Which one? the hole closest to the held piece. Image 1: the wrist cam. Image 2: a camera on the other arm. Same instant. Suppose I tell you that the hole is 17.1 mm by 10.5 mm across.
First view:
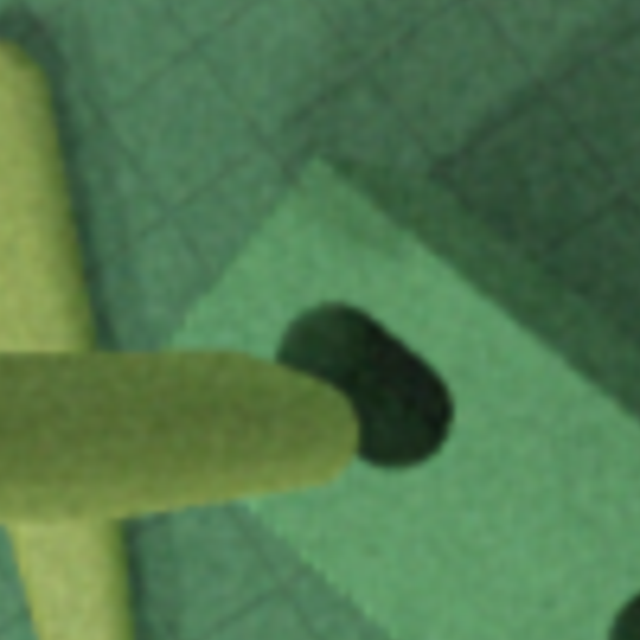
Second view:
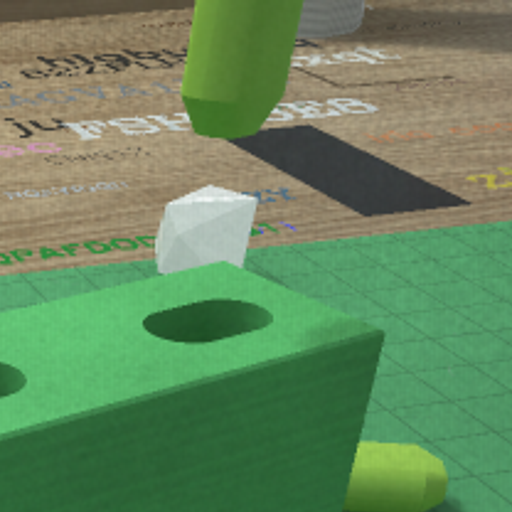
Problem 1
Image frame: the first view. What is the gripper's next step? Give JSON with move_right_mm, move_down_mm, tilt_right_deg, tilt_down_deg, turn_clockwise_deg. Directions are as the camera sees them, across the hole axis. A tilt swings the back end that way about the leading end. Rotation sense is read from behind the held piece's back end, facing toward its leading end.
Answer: {"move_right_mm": 1.4, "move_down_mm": -1.5, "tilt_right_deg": 6, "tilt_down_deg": 1, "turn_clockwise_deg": 21}
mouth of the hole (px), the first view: (363, 385)
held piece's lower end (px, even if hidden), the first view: (286, 416)
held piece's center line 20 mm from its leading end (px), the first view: (187, 424)
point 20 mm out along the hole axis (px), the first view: (306, 397)
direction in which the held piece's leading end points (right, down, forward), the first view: [0.54, 0.05, 0.84]
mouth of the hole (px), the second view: (208, 320)
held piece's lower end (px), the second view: (225, 132)
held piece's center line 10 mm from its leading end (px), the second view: (244, 32)
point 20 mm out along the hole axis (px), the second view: (235, 146)
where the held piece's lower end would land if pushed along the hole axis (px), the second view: (197, 314)
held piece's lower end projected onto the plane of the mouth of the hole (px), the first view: (347, 401)
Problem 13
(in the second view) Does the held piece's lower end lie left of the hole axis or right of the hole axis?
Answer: left
